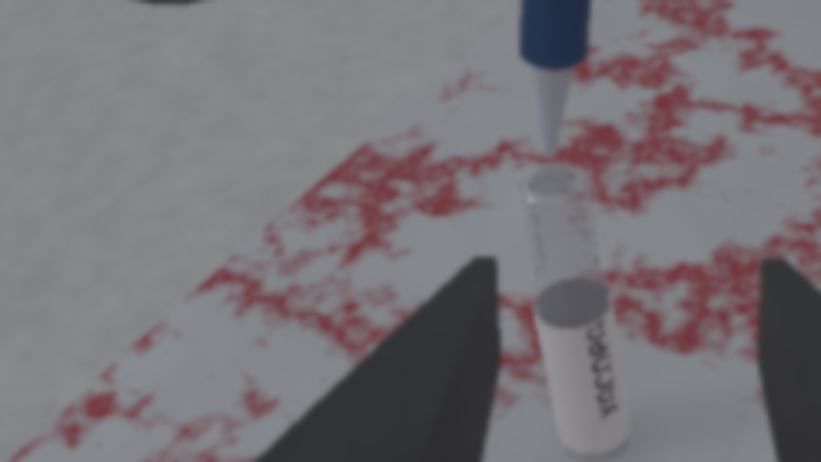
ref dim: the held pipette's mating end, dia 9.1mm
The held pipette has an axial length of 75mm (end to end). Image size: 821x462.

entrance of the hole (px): (552, 181)
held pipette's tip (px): (549, 156)
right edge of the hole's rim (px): (576, 177)
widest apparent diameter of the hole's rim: 49 px
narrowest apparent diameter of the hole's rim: 27 px
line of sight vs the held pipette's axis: 60°
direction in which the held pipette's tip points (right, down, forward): [-0.09, 0.86, 0.51]
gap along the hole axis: 8.8 mm
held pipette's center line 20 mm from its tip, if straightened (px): (535, 68)
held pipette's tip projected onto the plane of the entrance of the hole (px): (554, 191)
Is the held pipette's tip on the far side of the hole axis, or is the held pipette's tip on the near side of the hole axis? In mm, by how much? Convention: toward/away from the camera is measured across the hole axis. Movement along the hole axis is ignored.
4.0 mm to the near side
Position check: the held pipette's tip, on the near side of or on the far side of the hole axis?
near side
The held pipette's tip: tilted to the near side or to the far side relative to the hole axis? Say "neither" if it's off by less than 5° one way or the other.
neither
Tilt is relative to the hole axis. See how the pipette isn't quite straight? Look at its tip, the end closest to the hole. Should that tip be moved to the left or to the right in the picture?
Right
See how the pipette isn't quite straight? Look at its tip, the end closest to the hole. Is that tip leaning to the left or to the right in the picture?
Left
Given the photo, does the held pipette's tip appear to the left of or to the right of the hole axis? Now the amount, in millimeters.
0.2 mm right
